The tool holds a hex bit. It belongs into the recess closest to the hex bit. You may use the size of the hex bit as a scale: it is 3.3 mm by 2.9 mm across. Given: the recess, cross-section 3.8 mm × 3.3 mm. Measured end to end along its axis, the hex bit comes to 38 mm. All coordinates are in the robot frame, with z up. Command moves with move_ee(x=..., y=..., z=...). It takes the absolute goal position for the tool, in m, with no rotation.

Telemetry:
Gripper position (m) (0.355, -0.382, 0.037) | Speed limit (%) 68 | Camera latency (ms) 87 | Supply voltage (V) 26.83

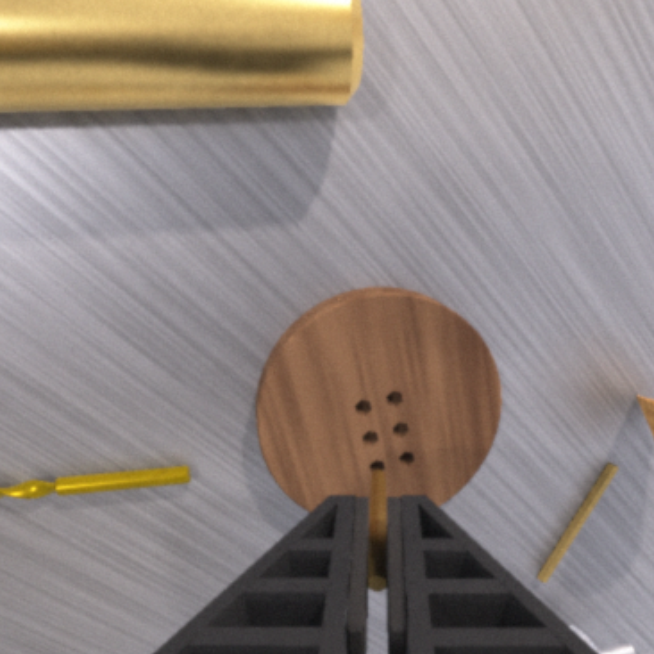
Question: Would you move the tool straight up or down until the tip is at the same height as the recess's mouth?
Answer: move_ee(x=0.355, y=-0.382, z=0.031)
